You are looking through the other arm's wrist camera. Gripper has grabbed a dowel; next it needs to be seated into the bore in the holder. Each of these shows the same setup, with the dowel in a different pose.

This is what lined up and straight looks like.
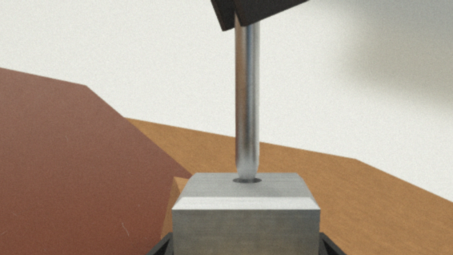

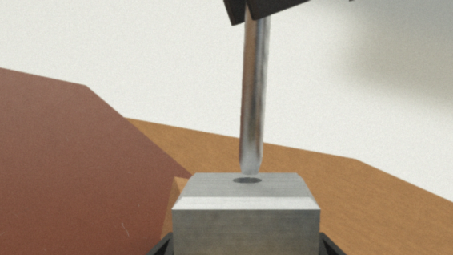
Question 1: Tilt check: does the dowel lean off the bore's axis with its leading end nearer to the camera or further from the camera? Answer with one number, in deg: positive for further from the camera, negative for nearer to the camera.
+4
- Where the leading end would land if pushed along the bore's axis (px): (249, 180)
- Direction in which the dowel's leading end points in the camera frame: [-0.05, 0.93, 0.36]

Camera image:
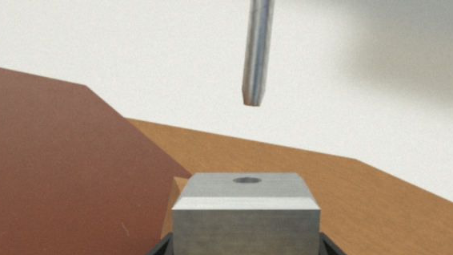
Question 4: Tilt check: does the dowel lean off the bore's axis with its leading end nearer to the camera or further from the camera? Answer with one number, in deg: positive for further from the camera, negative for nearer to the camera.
-9
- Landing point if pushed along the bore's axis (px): (251, 178)
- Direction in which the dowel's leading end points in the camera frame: [-0.10, 0.99, 0.14]

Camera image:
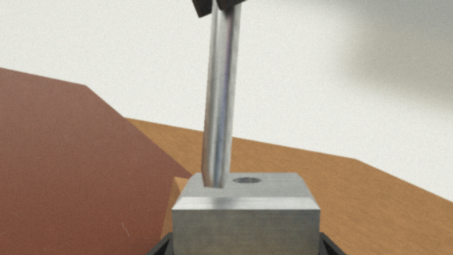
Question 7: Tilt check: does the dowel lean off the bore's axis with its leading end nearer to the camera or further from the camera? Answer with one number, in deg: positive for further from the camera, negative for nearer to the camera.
-15
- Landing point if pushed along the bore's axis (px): (214, 202)
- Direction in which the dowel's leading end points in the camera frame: [-0.07, 1.00, 0.03]

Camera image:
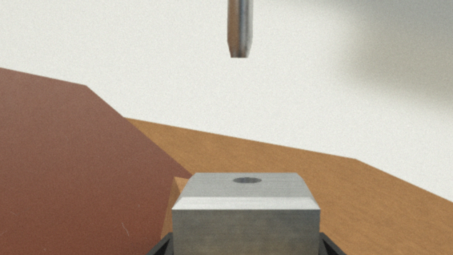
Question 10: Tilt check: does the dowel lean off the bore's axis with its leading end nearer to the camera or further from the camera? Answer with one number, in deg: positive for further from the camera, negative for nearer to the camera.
+2
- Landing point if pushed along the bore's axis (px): (240, 180)
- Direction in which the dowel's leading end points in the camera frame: [-0.02, 0.95, 0.32]

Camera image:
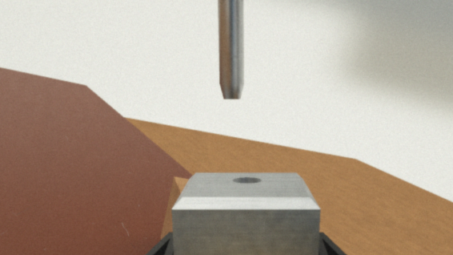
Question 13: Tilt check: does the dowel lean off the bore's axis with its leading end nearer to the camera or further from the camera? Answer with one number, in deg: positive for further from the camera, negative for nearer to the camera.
+1
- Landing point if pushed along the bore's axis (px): (232, 180)
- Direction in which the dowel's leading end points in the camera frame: [0.01, 0.95, 0.30]

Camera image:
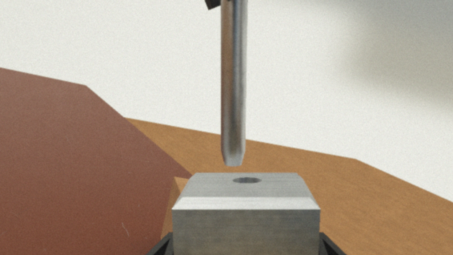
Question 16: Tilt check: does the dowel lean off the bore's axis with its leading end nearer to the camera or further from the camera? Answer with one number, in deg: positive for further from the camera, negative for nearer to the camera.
+3
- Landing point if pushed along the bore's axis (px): (233, 184)
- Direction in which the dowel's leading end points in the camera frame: [-0.02, 0.94, 0.34]

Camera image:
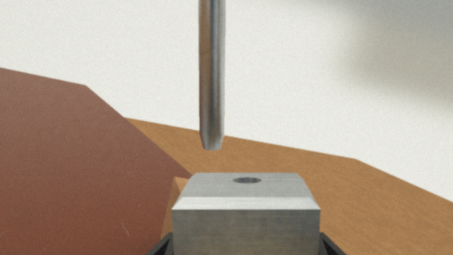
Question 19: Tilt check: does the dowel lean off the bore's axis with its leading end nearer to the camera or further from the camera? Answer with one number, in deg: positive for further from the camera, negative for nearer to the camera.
+3
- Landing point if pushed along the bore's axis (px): (212, 184)
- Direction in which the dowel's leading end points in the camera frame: [-0.03, 0.94, 0.34]
